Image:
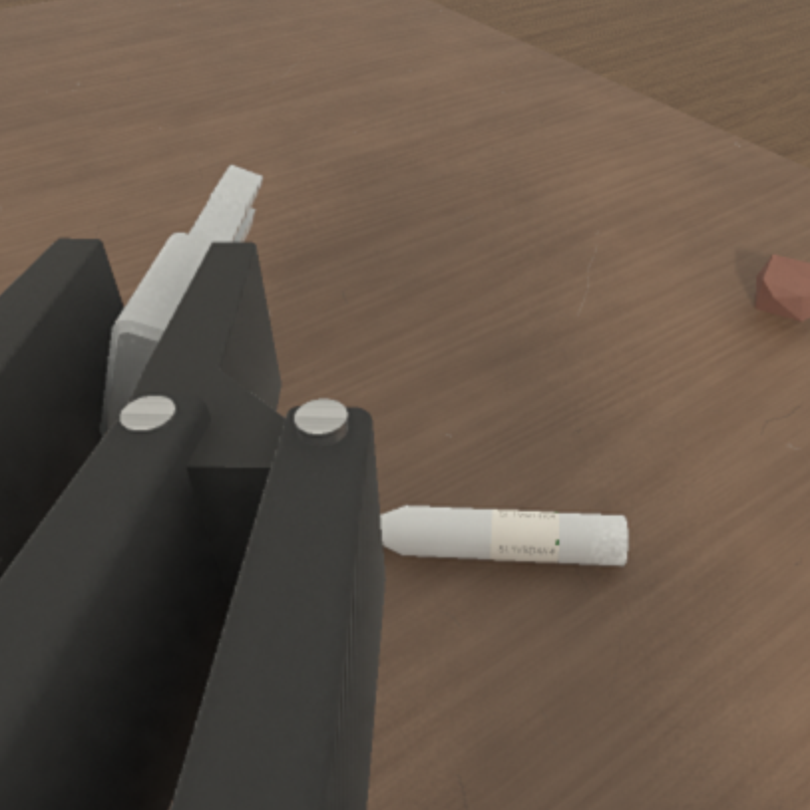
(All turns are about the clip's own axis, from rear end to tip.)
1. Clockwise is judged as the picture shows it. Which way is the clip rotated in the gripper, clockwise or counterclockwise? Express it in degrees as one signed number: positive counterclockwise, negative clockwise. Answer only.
-21

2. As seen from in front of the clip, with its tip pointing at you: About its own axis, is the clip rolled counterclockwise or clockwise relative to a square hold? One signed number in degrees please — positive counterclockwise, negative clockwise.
21

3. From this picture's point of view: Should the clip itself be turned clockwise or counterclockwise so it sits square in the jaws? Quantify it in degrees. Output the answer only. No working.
counterclockwise, 21 degrees

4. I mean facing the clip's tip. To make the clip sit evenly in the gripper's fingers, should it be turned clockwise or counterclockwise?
clockwise
